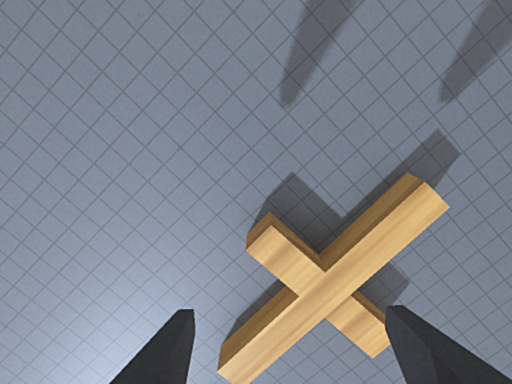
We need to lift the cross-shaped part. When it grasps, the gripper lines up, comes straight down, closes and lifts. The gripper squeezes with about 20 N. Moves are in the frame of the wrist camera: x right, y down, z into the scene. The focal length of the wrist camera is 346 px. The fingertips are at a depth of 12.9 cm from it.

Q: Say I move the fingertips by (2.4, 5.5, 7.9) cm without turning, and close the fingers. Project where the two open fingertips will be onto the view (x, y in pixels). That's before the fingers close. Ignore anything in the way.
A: (257, 363) and (376, 361)

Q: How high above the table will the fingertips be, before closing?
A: 0.9 cm

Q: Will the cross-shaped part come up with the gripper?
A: No.

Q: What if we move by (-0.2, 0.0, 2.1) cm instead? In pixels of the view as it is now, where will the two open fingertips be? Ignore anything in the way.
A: (198, 302) and (362, 299)

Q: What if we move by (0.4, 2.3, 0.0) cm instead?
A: (205, 382) and (396, 379)
